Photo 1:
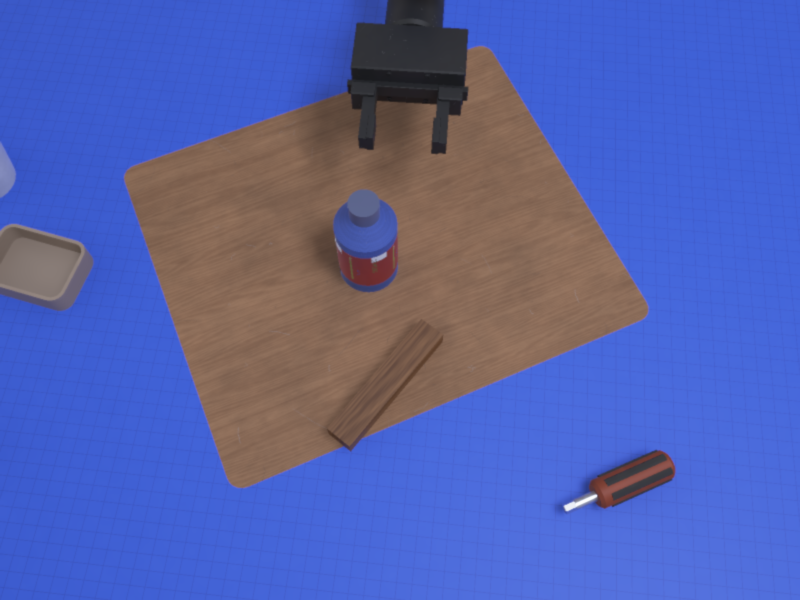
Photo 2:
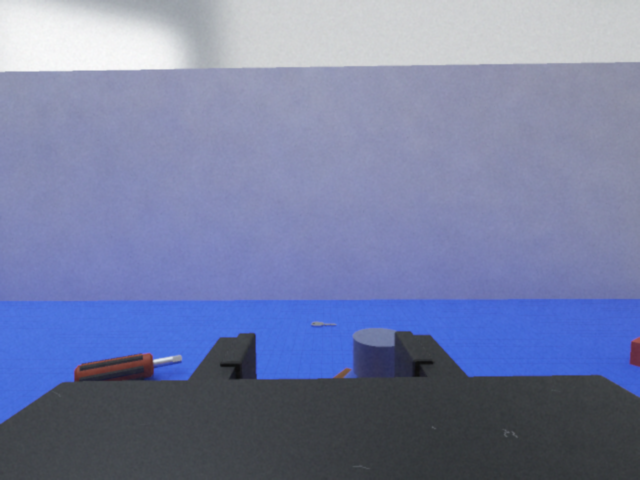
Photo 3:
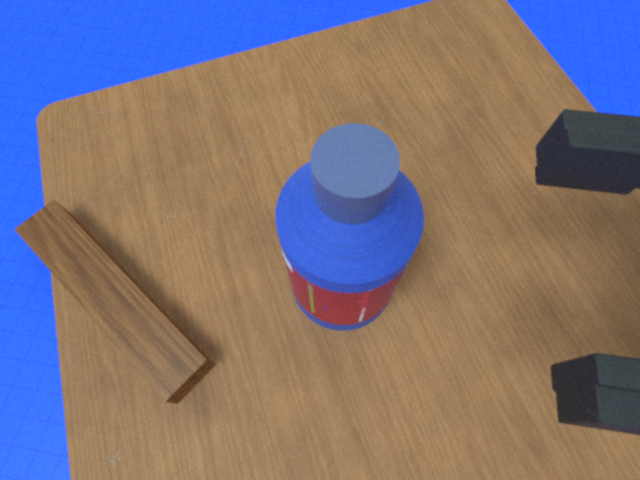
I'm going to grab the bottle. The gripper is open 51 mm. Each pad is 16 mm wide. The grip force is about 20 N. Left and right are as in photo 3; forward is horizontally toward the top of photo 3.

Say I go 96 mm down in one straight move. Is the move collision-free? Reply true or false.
true
